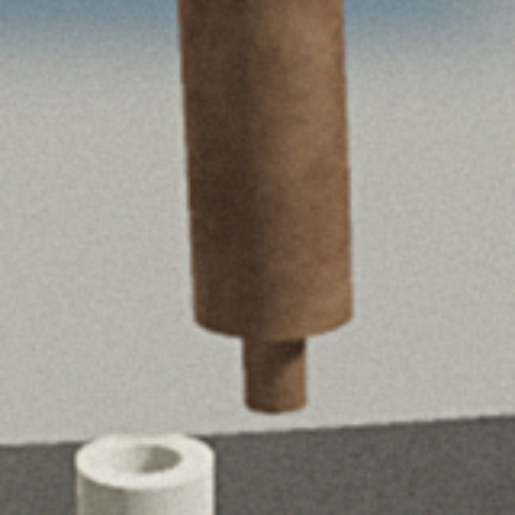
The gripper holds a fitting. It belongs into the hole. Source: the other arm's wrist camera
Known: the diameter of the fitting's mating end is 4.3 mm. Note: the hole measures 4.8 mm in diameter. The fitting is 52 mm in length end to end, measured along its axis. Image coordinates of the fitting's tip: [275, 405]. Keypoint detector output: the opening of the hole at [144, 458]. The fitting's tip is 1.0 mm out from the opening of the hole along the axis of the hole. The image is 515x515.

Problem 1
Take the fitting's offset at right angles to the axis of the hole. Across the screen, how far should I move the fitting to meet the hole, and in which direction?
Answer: 8 mm to the left

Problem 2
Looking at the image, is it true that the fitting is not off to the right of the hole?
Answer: No

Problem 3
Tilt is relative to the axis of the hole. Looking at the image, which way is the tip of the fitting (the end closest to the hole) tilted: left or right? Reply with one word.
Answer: right

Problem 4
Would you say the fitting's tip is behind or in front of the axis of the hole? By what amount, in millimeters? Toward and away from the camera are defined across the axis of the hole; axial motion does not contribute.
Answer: Behind, 6 mm

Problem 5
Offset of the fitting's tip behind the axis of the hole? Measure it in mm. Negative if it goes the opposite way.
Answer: 6

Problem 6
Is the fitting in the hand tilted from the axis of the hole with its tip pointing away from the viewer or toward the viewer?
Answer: Toward

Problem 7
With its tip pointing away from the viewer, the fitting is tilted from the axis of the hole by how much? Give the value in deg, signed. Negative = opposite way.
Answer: -4
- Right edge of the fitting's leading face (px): [308, 403]
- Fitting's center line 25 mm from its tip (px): [261, 24]
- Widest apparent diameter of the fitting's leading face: 65 px
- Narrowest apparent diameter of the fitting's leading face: 20 px
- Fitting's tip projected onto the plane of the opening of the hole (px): [275, 419]
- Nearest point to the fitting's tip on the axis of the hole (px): [144, 443]
